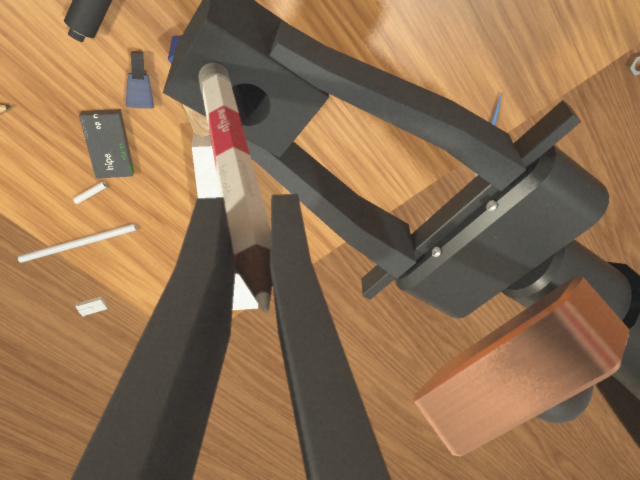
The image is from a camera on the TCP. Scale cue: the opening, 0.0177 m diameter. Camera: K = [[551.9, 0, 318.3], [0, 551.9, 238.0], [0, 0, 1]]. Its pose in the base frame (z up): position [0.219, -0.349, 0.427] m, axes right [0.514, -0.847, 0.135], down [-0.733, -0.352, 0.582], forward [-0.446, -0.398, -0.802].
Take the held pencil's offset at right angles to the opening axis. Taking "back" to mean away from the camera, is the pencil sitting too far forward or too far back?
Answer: too far forward
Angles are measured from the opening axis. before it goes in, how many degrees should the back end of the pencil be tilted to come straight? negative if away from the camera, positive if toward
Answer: -6°
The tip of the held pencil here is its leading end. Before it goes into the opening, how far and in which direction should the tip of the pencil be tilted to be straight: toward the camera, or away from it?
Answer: 6° toward the camera
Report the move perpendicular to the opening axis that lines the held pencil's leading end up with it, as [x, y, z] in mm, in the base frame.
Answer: [-5.0, -15.5, -0.8]
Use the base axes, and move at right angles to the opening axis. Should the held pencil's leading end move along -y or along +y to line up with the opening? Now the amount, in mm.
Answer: -y, 15.5 mm
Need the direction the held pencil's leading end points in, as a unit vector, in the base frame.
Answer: [0.00, 0.12, -0.99]
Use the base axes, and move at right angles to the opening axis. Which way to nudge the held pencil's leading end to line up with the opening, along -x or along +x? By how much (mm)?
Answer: -x, 5.0 mm
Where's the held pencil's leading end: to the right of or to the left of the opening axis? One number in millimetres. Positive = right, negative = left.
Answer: -13.0
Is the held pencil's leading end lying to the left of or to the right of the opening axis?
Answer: Left
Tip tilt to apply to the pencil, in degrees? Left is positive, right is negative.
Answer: -9°
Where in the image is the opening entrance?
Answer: (246,105)
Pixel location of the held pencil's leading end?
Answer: (213,75)
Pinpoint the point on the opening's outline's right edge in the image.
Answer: (270,109)
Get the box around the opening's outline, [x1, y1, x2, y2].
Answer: [222, 83, 270, 125]
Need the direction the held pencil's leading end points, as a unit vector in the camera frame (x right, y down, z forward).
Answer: [-0.23, -0.62, 0.75]
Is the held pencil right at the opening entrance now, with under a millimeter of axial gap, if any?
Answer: Yes
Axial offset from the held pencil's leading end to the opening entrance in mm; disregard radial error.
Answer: 1.0 mm
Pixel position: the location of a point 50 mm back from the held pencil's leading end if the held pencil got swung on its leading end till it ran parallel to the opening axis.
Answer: (198,159)
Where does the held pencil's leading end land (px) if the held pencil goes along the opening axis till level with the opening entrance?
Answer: (213,74)
